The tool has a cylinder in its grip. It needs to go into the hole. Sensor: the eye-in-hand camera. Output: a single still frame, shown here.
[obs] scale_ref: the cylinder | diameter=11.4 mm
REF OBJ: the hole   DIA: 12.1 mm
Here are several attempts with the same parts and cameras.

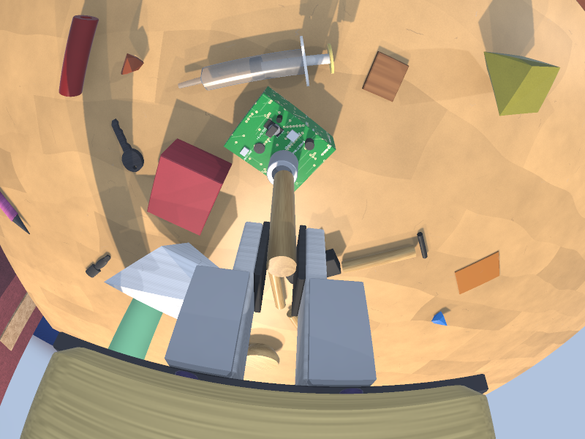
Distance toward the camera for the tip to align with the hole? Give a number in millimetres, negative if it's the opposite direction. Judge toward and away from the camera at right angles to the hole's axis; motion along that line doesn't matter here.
0.8
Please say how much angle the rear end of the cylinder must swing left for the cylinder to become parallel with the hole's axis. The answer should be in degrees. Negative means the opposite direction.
3
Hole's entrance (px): x=282, y=174
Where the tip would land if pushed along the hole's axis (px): x=284, y=176

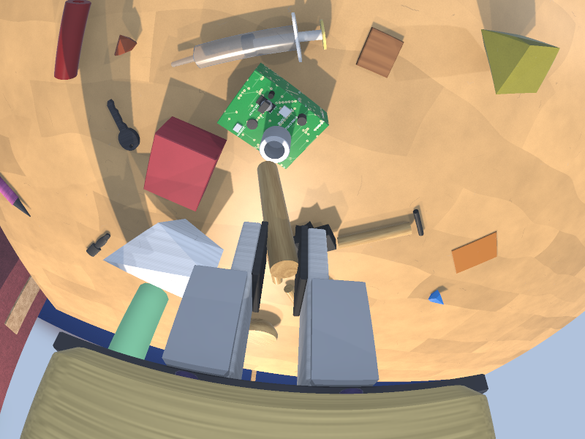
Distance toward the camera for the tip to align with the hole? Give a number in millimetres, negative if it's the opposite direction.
5.8
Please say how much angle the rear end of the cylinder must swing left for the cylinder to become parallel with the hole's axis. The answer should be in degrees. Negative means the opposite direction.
12
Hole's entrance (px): x=274, y=150
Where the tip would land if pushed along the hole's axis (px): x=270, y=158

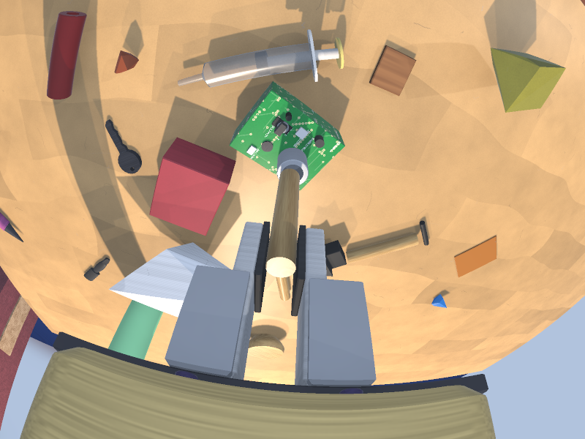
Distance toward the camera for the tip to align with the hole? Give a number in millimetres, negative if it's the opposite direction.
1.7
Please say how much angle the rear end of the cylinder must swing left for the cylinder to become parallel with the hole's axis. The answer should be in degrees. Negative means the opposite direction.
-4
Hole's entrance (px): x=292, y=173
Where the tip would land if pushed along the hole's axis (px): x=289, y=176

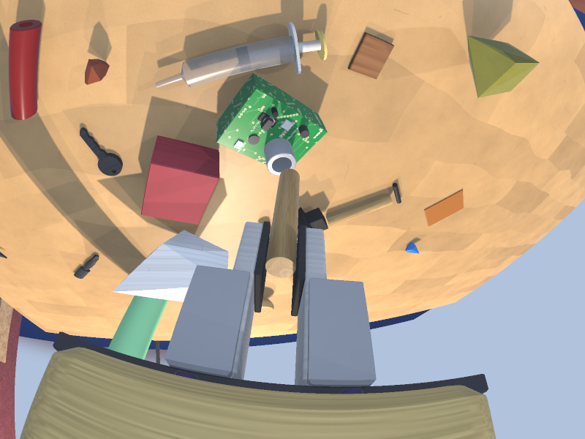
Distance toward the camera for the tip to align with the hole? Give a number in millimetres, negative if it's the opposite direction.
-0.7
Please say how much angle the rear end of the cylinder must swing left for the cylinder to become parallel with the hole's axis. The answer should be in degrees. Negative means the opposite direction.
-10
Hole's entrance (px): x=281, y=164
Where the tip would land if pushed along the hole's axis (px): x=285, y=163

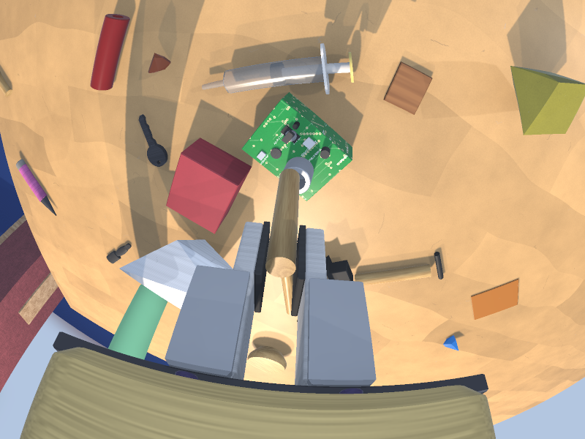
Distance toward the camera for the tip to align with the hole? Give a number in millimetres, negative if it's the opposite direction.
-2.5
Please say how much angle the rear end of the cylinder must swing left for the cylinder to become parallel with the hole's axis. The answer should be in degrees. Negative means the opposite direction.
8
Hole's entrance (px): x=295, y=181
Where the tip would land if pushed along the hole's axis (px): x=290, y=175

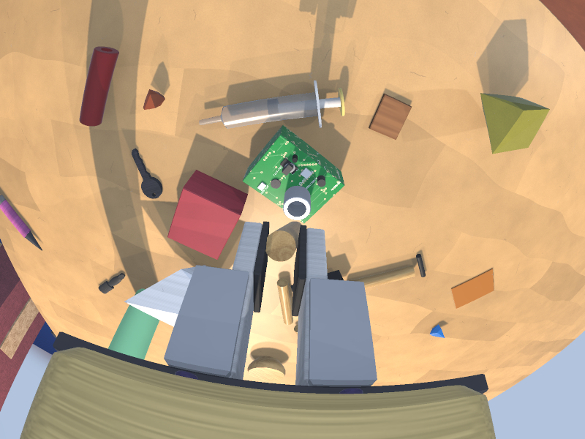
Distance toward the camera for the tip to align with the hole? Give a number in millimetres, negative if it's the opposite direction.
4.6
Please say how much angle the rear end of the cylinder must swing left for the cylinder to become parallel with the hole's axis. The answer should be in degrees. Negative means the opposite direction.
-4
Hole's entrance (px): x=296, y=209
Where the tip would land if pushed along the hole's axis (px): x=295, y=215

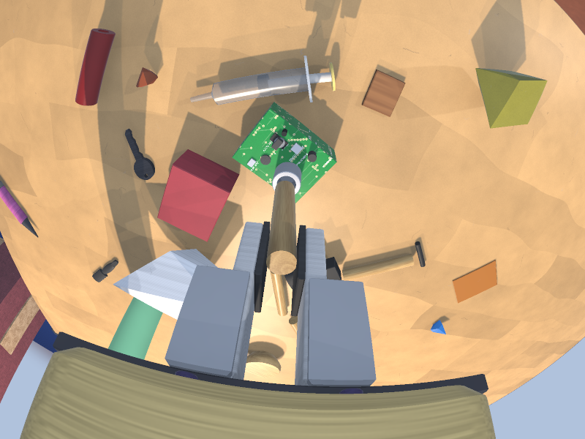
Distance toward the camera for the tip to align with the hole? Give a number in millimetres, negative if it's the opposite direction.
-2.7
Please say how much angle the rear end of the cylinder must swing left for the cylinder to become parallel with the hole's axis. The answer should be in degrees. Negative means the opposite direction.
3
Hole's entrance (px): x=286, y=184
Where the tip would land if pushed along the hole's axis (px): x=286, y=180

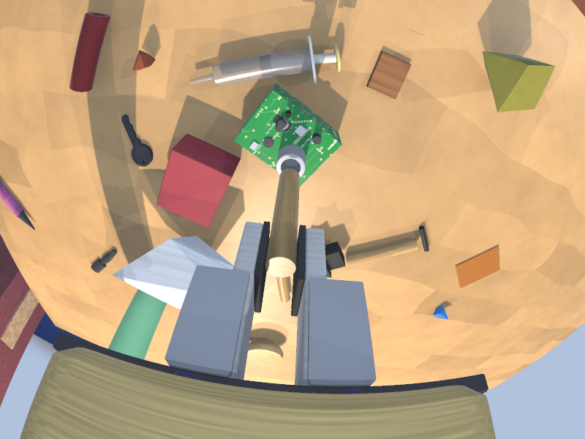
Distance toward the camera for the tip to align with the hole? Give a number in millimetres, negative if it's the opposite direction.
0.0
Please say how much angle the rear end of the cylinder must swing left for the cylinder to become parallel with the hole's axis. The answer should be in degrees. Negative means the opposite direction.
0
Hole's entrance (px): x=290, y=167
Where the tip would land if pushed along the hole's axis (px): x=290, y=167
